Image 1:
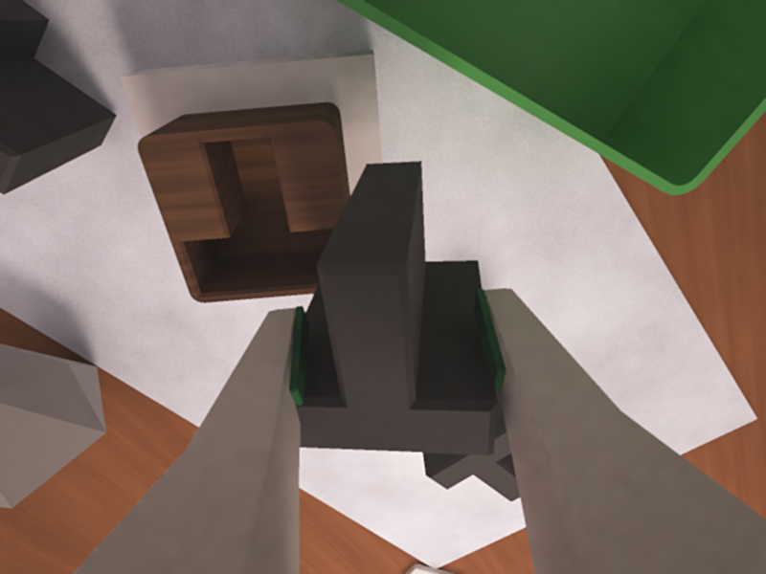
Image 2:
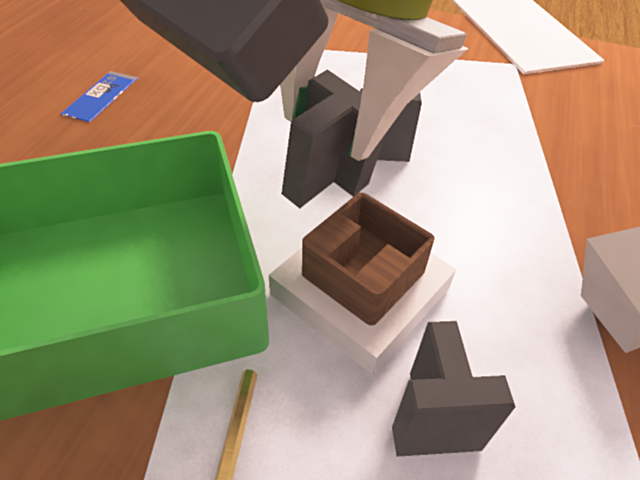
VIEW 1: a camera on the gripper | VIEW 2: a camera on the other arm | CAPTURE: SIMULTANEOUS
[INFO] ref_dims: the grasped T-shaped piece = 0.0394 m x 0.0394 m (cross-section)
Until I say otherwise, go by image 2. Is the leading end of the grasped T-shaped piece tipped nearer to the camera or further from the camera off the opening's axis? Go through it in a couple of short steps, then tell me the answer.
Leading end at [316, 183]
50 mm back along its center line: [331, 108]
If it were straight, that would be at [319, 100]
The difference has a component of 6.1 px nearer to the camera
At about 1.32 px/mm, that's 6.1 / 1.32 = 4.6 mm
Its rear end leans asin(4.6 / 50) = 5° that way, so its leading end points further from the camera
So: Further

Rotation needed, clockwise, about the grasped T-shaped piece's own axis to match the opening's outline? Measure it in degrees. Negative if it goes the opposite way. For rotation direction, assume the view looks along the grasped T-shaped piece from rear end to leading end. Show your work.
Across its leading end, its midline runs from [290, 163] to [343, 203]
Matched to the opening, that would run from [290, 162] to [342, 204]
So it's rolled about 1° anticlockwise
So: 1

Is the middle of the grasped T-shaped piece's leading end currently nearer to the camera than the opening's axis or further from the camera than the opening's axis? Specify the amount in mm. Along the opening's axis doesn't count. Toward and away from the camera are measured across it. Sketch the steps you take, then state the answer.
Image 2: leading end at [316, 183], opening at [369, 238]
Image 1: leading end at [399, 237], opening at [256, 221]
Let g be the gap along the axis, d the offset away from image 2's camera, and s the offset to the right in image 2
s ≈ -29.4 mm
In image 2 it looks 24.2 mm out along the axis: 0.66 g + 0.74 d + 0.06 s = 24.2
In image 1 it looks 32.9 mm across the axis (right is positive): 0.95 d - 0.31 s = 32.9
Solving: g = 11.3 mm, d = 25.0 mm
So: Further, 25.0 mm

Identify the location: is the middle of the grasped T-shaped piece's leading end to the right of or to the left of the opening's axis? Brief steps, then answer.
Leading end at [316, 183], opening at [369, 238]
Gap along the axis ≈ 11.0 mm
Pushed straight in, it lands at [315, 198]
Its miss has a component of 57.1 px to the left
Scale that way ≈ 1.94 px/mm
Offset = 57.1 / 1.94 = 29.4 mm
So: Left

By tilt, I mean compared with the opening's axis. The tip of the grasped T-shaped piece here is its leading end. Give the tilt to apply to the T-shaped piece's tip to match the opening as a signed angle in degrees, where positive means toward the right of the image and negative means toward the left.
+7°

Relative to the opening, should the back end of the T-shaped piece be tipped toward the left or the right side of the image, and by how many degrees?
Toward the left side, 7 degrees

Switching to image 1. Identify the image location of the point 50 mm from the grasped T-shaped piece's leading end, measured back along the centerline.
[374, 372]

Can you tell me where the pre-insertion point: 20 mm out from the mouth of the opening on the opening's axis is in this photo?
[238, 255]

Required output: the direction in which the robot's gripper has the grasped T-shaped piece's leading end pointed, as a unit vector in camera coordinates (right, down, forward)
[0.12, -0.53, 0.84]

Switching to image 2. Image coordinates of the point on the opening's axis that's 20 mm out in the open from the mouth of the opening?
[373, 210]

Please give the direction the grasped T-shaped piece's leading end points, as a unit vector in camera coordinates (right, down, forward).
[-0.15, 0.57, 0.81]

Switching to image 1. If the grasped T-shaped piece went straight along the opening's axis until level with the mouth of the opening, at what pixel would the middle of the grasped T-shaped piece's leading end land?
[397, 220]
